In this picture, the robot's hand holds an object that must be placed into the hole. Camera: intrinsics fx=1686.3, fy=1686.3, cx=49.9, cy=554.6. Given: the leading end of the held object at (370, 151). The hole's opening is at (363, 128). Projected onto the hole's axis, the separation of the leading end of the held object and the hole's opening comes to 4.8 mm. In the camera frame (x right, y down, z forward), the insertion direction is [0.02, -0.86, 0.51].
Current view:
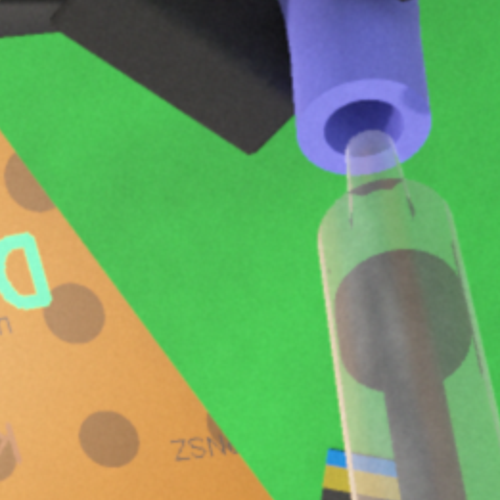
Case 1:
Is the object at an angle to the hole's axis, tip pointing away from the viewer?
yes
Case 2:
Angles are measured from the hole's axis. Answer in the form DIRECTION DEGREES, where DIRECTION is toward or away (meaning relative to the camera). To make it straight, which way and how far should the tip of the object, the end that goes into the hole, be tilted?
toward 13
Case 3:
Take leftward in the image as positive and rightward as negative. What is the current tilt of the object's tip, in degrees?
2°
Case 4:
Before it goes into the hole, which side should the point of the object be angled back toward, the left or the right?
It should be angled back toward the right.
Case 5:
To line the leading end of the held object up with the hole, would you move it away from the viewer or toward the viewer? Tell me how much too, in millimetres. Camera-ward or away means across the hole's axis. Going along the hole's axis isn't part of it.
away, 1.8 mm
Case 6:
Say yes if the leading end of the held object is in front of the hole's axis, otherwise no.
yes
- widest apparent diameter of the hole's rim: 82 px
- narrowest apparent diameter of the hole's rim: 56 px
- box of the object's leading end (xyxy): [345, 130, 394, 172]
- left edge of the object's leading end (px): (345, 155)
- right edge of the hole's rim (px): (404, 122)
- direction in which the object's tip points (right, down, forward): [0.03, -0.72, 0.69]
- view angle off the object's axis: 34°
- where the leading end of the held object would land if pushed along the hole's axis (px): (366, 115)
